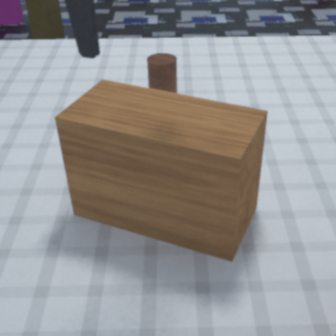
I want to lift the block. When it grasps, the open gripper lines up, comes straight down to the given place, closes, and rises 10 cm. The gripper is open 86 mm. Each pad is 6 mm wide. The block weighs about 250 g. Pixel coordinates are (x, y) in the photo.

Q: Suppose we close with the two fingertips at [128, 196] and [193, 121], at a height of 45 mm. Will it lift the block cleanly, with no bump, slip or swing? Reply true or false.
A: true
